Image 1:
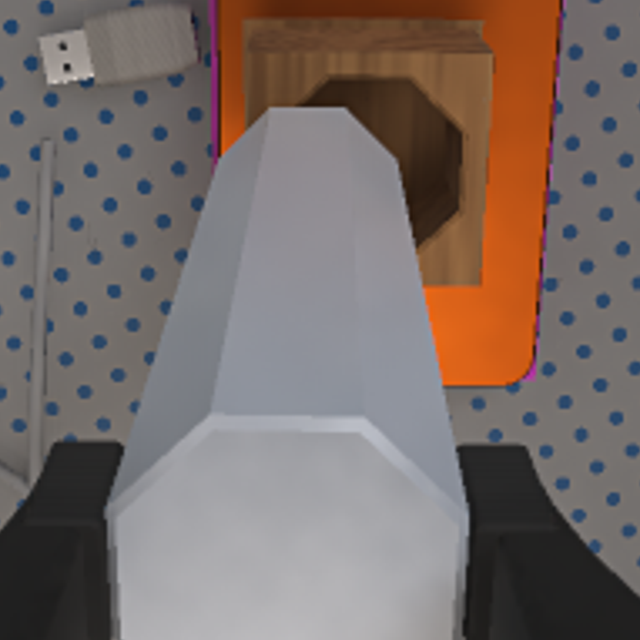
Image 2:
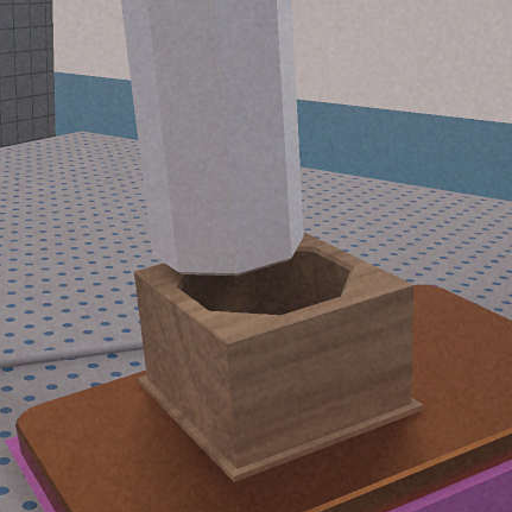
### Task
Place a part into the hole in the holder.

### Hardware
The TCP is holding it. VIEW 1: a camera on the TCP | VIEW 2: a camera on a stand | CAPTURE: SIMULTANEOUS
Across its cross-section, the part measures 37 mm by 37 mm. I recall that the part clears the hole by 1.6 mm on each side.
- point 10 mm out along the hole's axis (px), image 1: (369, 185)
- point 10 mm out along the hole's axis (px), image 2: (262, 240)
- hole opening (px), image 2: (265, 276)
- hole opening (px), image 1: (367, 173)
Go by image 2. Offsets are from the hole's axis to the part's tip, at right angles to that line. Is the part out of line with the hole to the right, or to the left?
left
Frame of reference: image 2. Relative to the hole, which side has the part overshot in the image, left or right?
Left
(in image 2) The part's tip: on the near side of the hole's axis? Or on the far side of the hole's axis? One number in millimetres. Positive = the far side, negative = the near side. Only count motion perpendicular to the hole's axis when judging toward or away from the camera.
9.5
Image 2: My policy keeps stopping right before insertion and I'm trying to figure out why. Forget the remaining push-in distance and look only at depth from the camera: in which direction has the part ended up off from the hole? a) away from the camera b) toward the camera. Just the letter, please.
a
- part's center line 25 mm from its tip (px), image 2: (220, 157)
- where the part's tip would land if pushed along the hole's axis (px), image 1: (307, 187)
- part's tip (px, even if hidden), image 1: (307, 193)
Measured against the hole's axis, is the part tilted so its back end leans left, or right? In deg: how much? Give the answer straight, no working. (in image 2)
1 degree left
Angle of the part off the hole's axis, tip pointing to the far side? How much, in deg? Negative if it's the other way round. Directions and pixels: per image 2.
-1
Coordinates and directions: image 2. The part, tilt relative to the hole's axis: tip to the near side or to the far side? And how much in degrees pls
1 degree to the near side
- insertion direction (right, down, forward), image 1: [0.03, -0.34, 0.94]
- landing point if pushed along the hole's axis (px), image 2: (229, 264)
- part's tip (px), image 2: (228, 249)
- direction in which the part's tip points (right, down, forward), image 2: [0.12, 0.92, 0.38]
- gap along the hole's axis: 4.4 mm
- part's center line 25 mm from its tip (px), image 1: (305, 228)
